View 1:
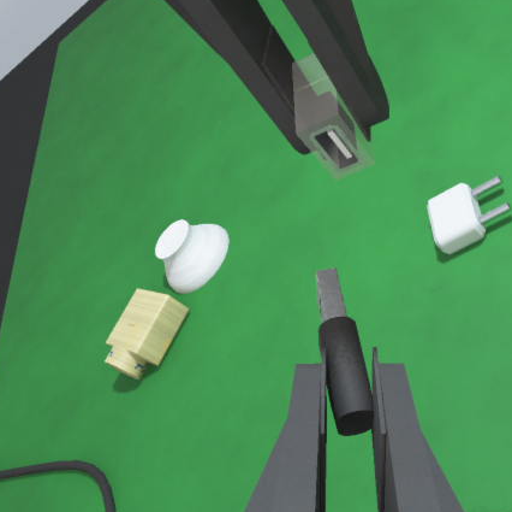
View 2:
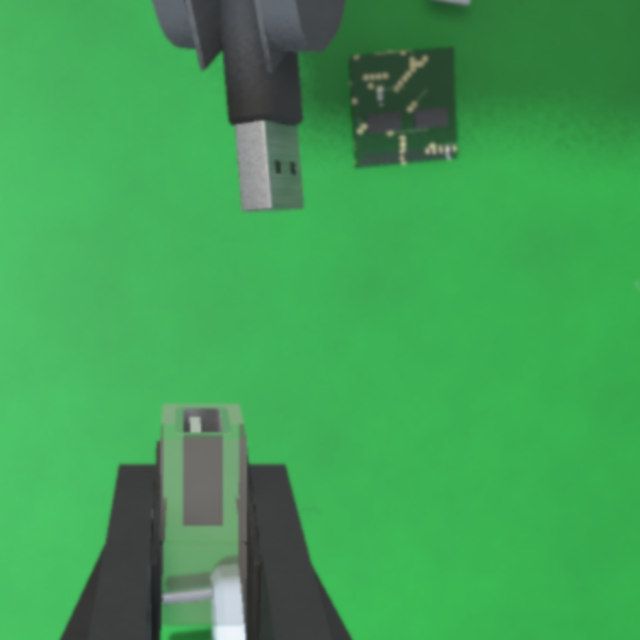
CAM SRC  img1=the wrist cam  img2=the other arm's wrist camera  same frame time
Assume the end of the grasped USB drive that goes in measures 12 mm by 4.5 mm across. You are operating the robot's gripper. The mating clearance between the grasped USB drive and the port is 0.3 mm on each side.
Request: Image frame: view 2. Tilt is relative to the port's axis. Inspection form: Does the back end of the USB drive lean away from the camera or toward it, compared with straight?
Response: The back end leans 5° away from the camera.
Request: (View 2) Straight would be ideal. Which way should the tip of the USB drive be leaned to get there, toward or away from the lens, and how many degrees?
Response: Away from the lens, 5°
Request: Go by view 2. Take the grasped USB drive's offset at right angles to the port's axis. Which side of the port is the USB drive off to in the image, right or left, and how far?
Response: Right, 10 mm
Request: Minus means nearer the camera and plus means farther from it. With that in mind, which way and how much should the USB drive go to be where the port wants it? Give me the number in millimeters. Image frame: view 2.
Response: -10 mm
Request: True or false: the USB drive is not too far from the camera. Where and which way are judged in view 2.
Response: False
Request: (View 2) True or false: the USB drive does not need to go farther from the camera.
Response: True
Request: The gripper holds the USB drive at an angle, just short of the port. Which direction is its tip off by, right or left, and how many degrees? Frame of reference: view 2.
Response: Right, 5 degrees
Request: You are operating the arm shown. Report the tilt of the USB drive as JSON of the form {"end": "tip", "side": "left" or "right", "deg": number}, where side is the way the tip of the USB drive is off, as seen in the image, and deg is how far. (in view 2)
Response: {"end": "tip", "side": "right", "deg": 5}
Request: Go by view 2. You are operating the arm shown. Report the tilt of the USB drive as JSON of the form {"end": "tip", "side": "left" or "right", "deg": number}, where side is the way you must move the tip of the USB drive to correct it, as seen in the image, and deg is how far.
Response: {"end": "tip", "side": "left", "deg": 5}
